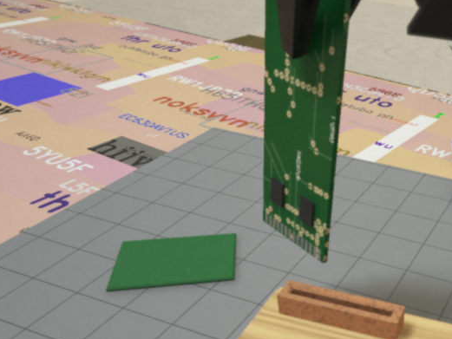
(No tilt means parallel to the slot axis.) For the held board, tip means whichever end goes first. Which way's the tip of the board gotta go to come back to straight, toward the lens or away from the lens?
Away

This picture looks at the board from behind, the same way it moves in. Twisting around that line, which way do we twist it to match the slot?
Counterclockwise.

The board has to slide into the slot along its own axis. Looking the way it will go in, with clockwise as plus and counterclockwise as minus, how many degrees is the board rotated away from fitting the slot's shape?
+27°

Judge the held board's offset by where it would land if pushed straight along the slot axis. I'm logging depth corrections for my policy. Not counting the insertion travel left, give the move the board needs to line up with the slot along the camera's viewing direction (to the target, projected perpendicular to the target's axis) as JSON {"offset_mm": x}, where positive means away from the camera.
{"offset_mm": -23}

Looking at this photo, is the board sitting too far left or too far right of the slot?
It's sitting too far left.

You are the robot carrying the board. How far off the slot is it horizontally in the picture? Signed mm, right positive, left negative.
-13 mm

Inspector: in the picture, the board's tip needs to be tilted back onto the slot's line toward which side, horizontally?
Right

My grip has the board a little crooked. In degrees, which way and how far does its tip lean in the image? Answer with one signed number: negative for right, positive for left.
7°
